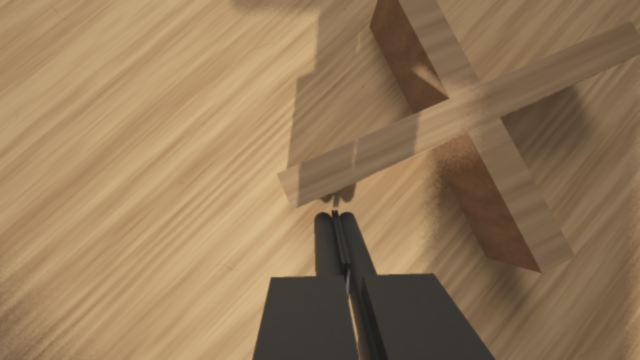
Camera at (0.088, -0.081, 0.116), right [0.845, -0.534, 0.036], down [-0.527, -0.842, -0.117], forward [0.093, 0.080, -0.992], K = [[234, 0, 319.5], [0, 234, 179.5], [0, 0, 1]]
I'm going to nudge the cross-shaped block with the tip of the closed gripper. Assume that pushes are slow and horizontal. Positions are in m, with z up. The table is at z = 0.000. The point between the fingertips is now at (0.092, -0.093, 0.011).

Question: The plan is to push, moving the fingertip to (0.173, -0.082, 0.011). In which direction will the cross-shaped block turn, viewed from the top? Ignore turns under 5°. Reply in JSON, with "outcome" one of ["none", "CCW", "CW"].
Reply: {"outcome": "none"}

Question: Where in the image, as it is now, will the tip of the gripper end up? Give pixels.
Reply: (462, 113)

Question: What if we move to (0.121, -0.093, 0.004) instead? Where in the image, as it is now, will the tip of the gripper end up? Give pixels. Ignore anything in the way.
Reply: (381, 192)

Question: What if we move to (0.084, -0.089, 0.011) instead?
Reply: (313, 228)

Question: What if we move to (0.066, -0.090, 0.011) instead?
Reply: (280, 251)
